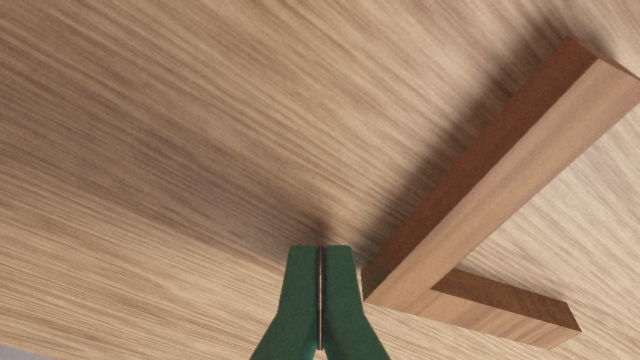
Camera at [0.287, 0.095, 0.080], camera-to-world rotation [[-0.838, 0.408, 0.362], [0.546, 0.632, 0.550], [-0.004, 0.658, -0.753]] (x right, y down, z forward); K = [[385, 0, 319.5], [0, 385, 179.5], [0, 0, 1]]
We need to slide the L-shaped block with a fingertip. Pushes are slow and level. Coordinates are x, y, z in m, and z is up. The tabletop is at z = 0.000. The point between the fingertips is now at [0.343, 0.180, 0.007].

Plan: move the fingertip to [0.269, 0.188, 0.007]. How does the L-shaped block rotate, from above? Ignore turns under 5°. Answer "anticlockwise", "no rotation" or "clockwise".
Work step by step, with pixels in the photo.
The push goes from [320, 268] to [577, 192].
In the photo, it goes mostly right.
The center of mass is at [477, 255].
The push's line passes above the center of mass.
Pushing right, above the center of mass, turns it clockwise.
Answer: clockwise

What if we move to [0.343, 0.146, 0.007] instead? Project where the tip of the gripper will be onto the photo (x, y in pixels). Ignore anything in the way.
[252, 205]
